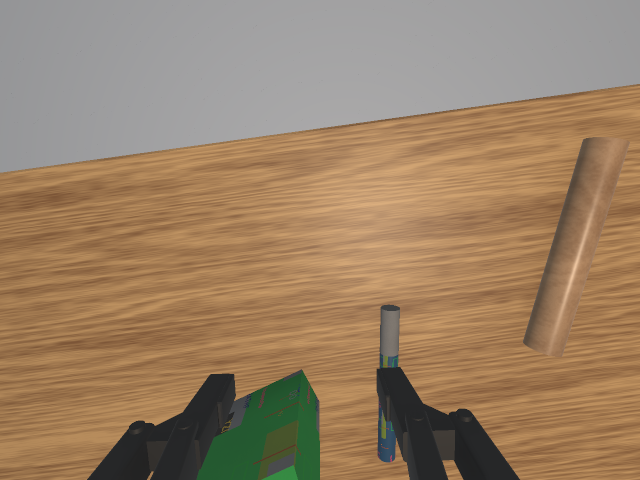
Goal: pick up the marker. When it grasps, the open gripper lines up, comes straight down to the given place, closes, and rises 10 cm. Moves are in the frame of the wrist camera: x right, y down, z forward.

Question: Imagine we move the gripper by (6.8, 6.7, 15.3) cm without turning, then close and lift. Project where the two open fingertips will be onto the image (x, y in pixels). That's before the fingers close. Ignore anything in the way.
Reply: (357, 388) and (426, 385)

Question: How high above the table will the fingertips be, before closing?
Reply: 1.5 cm

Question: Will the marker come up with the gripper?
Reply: No.
